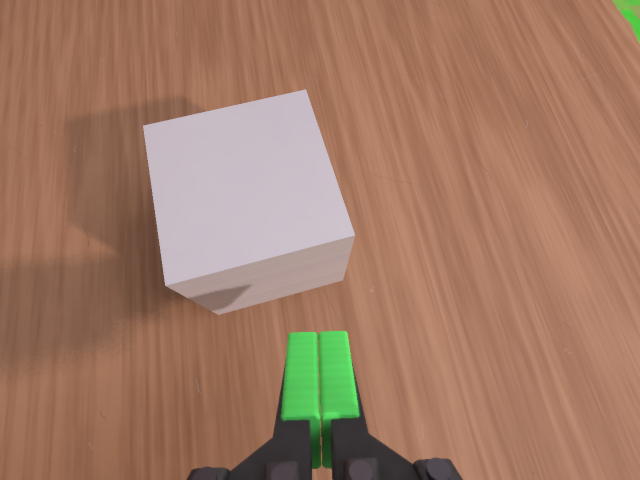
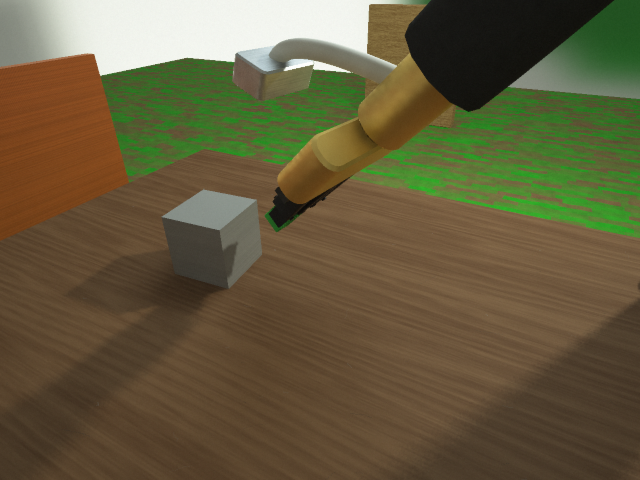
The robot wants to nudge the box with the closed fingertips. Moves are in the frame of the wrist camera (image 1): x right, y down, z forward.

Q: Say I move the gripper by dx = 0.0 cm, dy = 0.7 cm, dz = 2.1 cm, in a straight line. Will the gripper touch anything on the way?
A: No.

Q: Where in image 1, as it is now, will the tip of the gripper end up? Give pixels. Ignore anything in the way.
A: (318, 357)

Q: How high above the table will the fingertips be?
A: 4.0 cm

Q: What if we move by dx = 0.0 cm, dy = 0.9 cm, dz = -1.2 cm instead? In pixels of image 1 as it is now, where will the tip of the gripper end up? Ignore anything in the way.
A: (318, 399)

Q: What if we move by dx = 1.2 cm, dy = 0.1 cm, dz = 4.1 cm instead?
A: (346, 326)

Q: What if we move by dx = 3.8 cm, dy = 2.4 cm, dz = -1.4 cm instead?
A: (452, 458)
